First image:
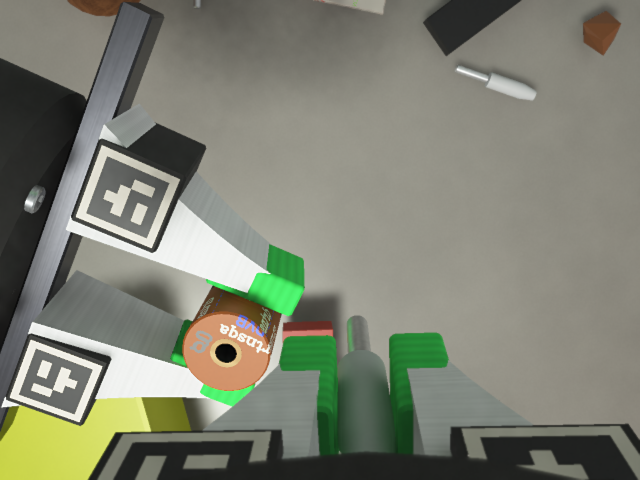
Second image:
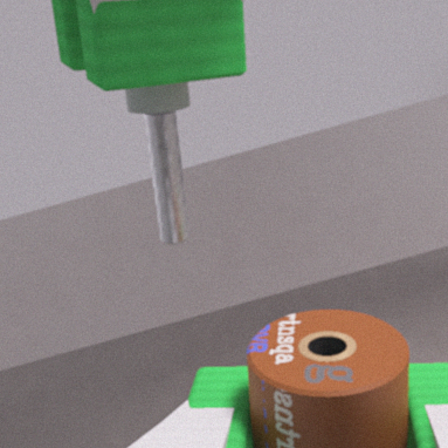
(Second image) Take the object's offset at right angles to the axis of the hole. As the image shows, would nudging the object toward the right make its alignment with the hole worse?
No
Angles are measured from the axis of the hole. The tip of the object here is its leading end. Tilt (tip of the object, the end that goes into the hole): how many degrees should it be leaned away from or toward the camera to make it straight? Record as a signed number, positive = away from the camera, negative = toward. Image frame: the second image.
2°
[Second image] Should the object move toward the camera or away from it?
toward
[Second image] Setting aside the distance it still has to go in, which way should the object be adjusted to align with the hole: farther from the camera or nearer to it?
Nearer
